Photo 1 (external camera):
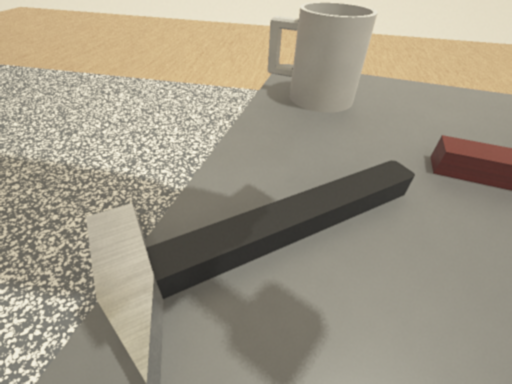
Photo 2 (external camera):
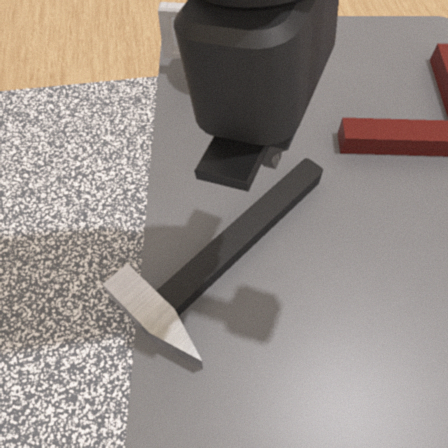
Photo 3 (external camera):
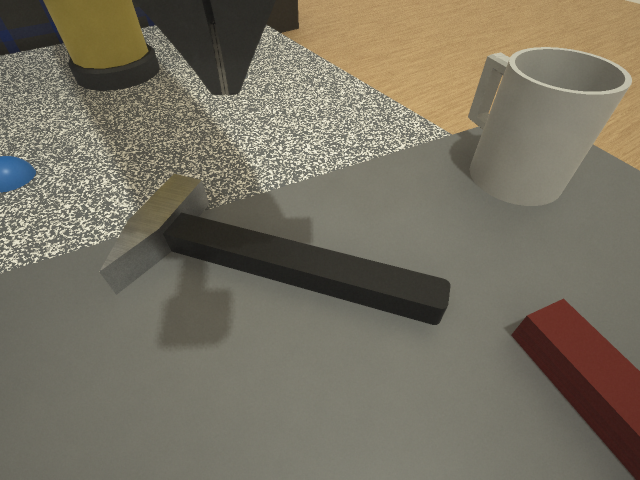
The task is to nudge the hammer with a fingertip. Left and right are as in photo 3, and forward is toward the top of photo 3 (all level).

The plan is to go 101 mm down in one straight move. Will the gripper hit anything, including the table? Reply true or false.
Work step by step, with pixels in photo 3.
Path of the gripper's tip: (227, 92) to (263, 274)
Height above the table: 122 mm to 21 mm
Nothing is in the way.
Answer: false
